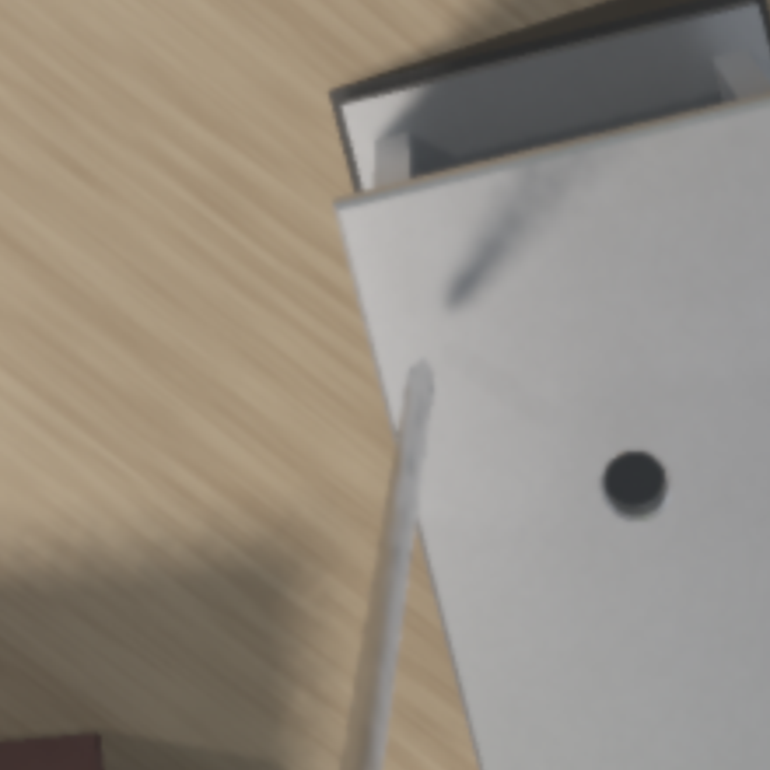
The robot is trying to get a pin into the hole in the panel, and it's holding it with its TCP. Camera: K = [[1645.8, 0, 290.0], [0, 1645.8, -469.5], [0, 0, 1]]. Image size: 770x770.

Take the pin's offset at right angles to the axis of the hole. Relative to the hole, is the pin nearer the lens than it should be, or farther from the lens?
Nearer

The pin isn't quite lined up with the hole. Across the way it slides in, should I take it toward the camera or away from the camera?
away

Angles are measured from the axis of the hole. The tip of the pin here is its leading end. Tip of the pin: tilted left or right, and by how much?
Right by 5°

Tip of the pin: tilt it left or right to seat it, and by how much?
Left by 5°

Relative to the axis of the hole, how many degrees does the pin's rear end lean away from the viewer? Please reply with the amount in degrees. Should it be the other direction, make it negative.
-1

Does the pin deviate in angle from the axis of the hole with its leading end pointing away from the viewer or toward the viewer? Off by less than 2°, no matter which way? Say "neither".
neither

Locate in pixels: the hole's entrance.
(636, 485)

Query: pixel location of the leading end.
(423, 358)

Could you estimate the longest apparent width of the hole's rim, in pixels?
67

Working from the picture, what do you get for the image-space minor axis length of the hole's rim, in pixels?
64

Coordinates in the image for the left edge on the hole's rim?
(604, 489)

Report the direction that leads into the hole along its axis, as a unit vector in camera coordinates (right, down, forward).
[0.06, 0.03, 1.00]

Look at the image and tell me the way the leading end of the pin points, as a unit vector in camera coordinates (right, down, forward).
[0.15, 0.03, 0.99]

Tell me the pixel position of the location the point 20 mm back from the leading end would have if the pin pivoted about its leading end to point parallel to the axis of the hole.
(431, 521)
